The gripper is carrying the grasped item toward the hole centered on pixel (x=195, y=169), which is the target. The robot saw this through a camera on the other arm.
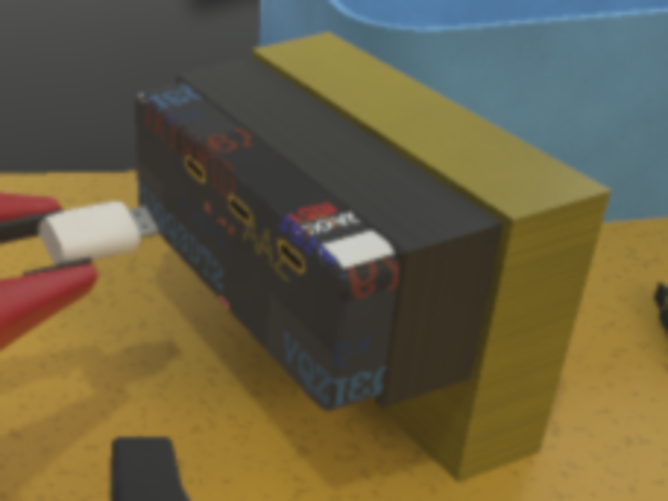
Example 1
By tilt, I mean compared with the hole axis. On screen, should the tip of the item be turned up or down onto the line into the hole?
up
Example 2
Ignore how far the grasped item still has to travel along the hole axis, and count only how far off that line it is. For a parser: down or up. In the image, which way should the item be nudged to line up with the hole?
up
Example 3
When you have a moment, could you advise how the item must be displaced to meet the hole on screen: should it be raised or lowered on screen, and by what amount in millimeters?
Raised, 9.4 mm
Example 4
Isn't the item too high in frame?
No
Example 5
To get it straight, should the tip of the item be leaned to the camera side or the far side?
Lean it 11.9° to the camera side.
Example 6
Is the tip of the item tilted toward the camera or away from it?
away
